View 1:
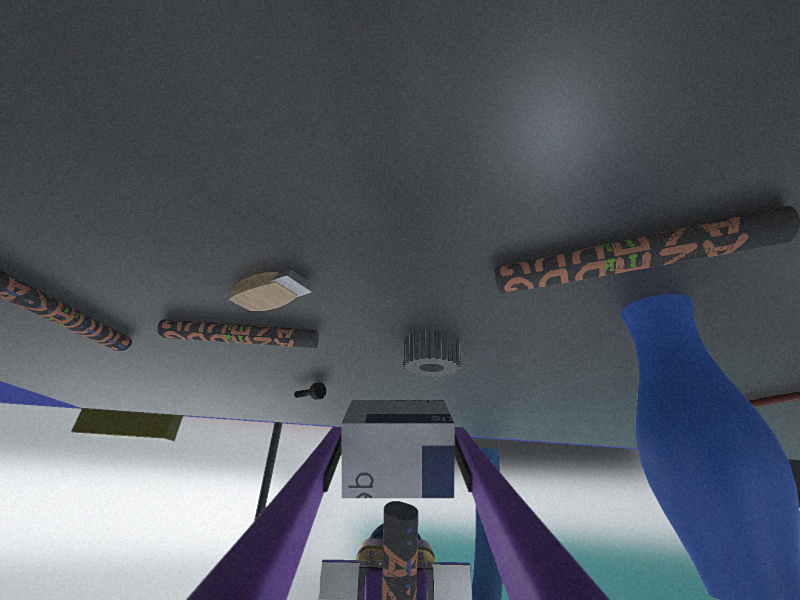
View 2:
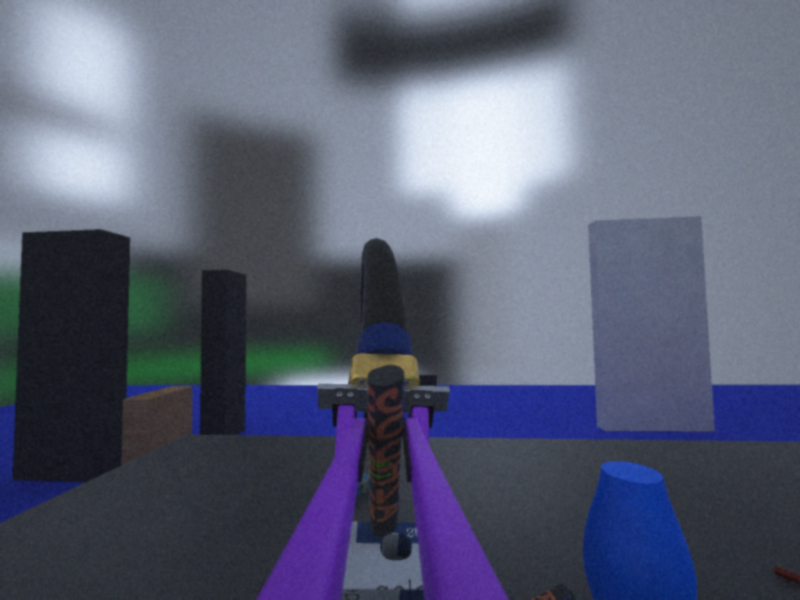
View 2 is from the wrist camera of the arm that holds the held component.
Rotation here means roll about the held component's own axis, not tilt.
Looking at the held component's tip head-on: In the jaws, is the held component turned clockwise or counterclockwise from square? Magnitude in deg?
26° clockwise
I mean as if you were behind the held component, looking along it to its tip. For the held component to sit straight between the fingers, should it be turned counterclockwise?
no
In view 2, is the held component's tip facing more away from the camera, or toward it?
away
